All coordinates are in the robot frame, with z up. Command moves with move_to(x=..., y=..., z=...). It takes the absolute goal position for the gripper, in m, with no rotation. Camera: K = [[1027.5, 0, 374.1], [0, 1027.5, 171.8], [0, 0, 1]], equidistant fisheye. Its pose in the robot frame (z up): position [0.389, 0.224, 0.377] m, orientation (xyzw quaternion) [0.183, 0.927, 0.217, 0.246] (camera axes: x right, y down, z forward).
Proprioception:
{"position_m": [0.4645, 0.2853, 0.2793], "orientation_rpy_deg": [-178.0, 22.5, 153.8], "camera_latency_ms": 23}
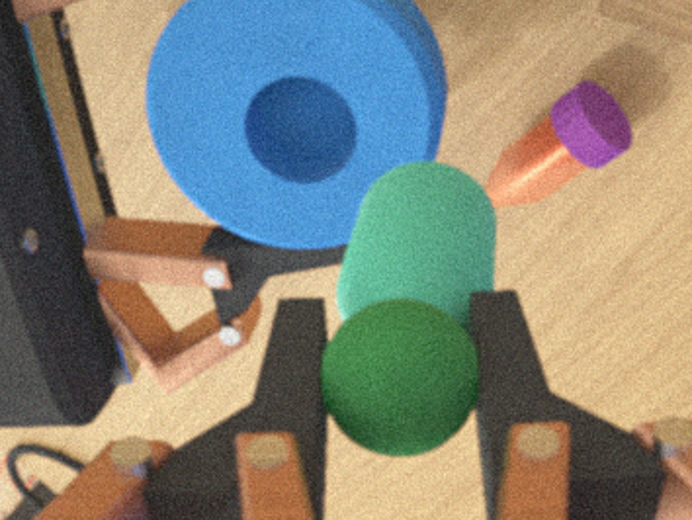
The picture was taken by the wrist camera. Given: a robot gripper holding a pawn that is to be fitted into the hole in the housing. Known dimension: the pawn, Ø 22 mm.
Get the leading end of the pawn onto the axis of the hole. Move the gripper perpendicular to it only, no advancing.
move_to(x=0.4879, y=0.2725, z=0.2864)

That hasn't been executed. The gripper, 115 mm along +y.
move_to(x=0.4645, y=0.4003, z=0.2793)
